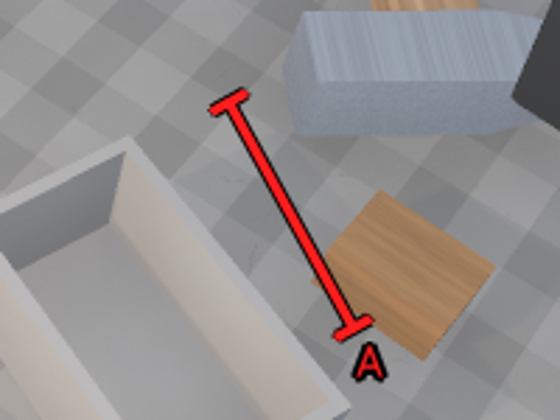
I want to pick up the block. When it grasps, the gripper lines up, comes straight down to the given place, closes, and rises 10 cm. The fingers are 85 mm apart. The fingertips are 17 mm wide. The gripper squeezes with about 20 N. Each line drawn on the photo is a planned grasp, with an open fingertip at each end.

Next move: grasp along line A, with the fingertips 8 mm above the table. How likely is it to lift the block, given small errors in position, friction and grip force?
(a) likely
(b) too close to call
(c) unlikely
c
